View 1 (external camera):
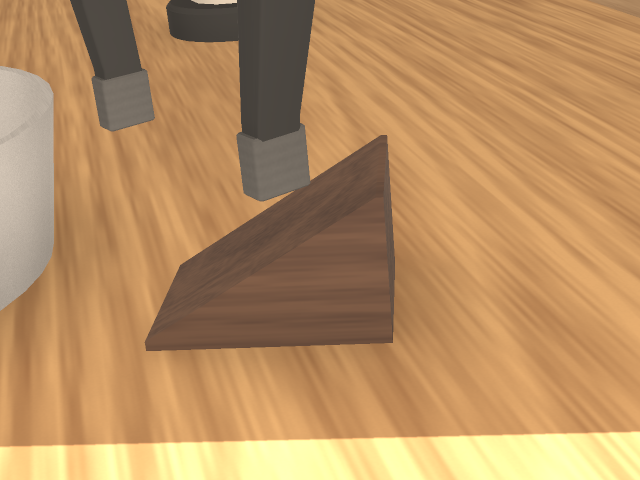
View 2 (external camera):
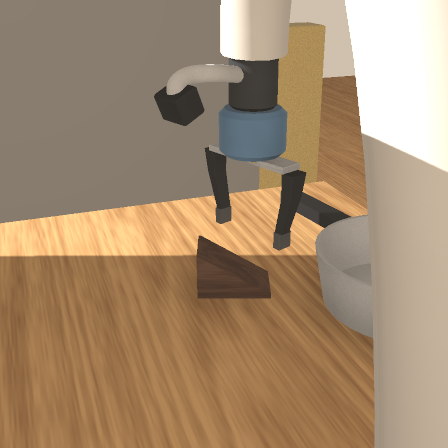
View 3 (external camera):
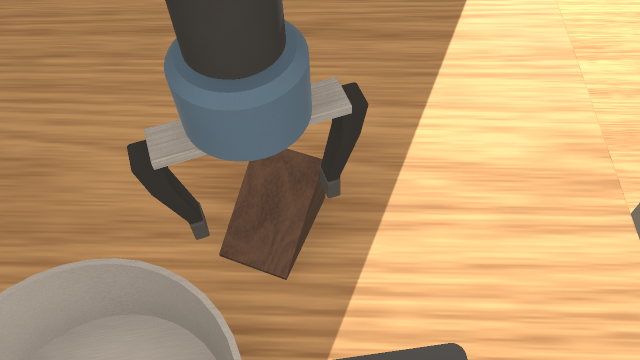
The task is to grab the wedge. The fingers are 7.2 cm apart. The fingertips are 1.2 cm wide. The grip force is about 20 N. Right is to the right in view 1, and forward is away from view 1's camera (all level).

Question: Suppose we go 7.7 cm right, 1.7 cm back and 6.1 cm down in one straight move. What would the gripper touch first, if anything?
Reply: The wedge
